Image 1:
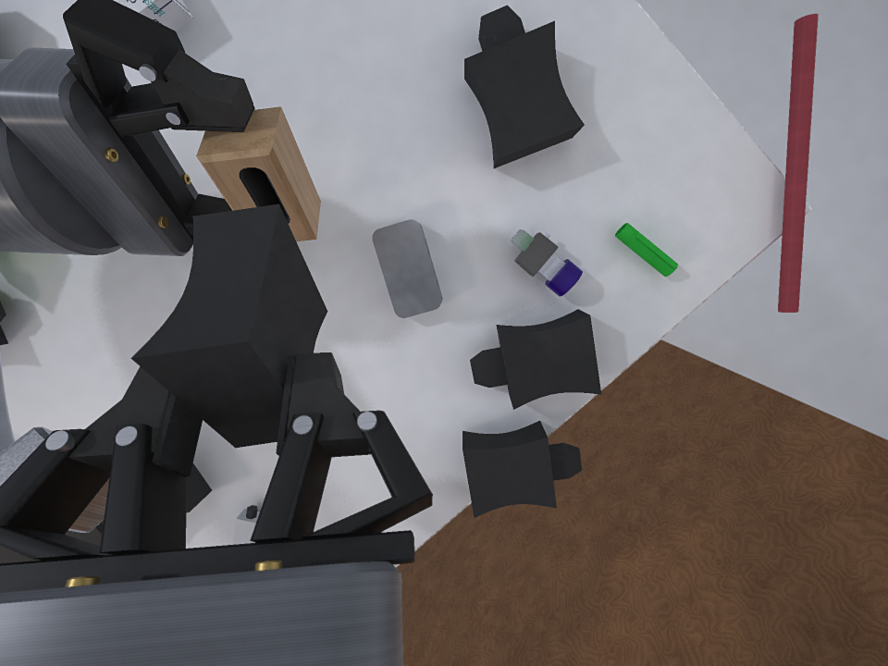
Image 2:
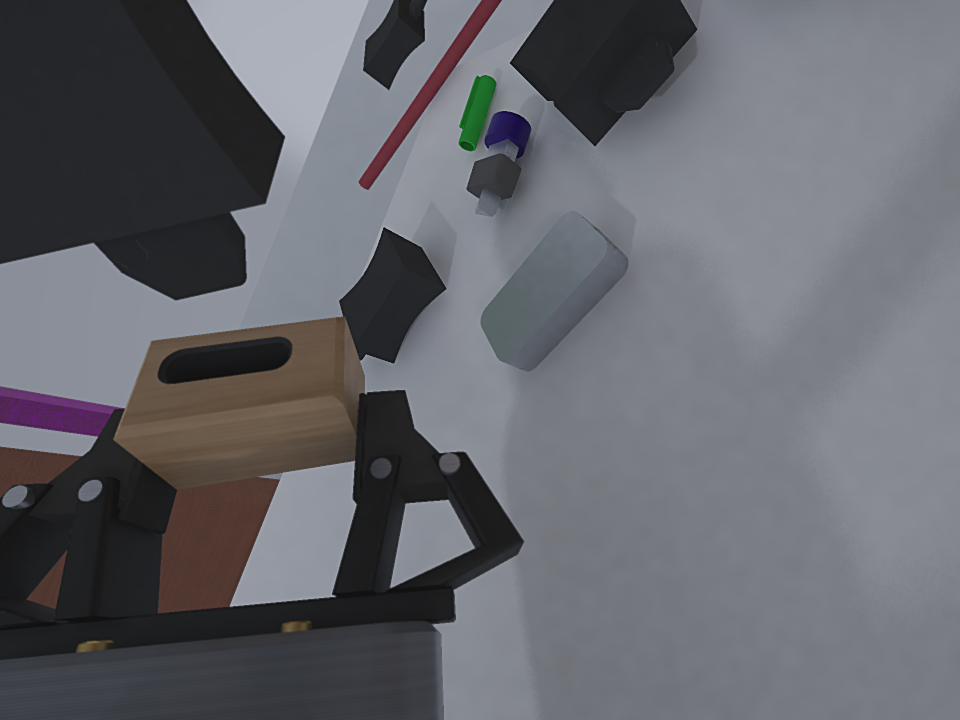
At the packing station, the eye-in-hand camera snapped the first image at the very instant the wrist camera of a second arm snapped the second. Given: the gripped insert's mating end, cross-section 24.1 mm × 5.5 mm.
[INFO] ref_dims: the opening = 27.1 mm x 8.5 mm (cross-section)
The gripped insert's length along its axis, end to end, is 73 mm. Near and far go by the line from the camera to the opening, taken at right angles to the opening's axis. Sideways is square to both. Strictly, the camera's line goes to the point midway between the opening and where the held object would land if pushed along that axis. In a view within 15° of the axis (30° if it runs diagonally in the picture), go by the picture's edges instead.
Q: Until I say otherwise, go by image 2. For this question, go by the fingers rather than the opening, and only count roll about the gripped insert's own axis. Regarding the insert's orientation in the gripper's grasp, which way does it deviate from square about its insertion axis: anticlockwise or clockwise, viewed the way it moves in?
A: Anticlockwise
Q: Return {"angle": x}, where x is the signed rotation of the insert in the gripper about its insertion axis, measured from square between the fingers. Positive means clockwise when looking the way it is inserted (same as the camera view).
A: {"angle": -6.0}
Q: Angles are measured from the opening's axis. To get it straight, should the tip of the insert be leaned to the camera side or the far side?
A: Lean it 6.4° to the far side.
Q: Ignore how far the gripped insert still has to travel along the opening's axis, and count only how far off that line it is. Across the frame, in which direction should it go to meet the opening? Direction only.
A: left
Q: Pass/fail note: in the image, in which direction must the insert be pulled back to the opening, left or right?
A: Left
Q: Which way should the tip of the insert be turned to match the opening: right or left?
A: Left
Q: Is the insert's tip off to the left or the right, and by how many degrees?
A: The right, 5.3°
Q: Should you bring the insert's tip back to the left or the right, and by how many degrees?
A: The left, 5.3°
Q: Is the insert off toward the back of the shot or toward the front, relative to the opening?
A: Toward the back
